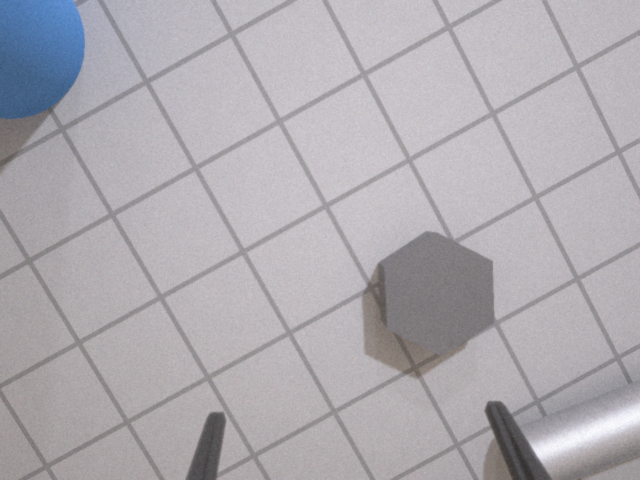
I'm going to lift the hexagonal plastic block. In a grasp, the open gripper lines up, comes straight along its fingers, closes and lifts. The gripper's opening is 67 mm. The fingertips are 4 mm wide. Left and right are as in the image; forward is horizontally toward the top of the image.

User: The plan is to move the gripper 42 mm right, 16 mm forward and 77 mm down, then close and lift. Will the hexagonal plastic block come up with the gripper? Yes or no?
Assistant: Yes

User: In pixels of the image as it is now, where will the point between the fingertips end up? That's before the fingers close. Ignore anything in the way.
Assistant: (433, 291)
